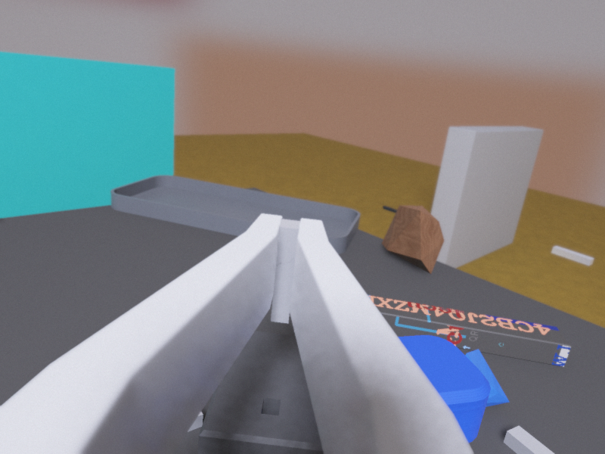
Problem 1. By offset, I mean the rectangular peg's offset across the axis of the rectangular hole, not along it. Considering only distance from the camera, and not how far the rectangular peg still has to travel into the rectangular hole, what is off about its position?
It is too close to the camera
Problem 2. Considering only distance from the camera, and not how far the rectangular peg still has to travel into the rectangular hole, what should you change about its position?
Move it farther from the camera
